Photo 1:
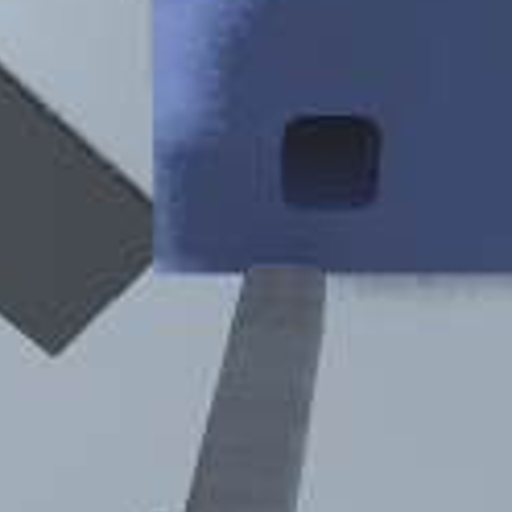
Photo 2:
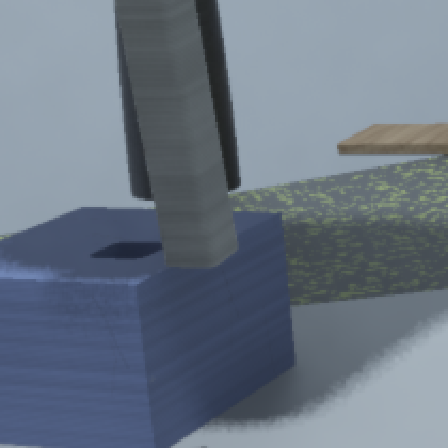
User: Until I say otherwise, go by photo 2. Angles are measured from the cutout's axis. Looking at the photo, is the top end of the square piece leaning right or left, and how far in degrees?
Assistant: Left, 4°

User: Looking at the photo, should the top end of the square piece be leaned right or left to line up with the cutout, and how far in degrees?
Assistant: Right, 4°

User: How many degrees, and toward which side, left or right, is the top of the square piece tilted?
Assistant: 4 degrees, left

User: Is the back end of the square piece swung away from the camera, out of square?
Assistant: No

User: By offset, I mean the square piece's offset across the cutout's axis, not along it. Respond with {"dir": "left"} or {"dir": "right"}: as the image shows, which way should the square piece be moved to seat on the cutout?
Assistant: {"dir": "left"}

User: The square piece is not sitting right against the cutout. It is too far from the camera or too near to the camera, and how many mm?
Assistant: Too near to the camera, by 15 mm.

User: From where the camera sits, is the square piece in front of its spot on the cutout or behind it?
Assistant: in front
